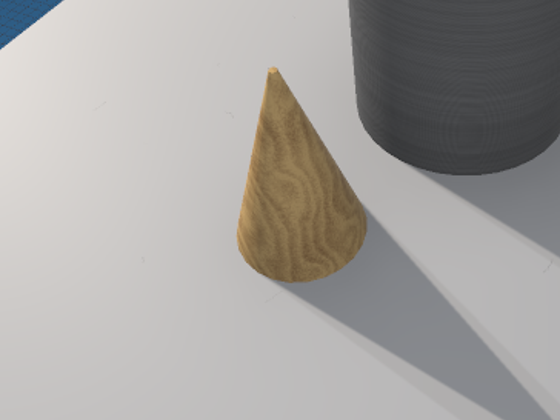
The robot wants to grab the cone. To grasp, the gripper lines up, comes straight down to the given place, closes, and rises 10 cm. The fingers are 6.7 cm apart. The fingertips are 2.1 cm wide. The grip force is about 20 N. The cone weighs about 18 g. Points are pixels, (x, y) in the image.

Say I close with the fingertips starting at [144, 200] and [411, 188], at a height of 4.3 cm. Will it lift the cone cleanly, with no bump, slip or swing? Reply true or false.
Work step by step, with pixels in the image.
Way in: clear.
Between the pads: nothing. They close 0.5 cm to the side of it.
Answer: false
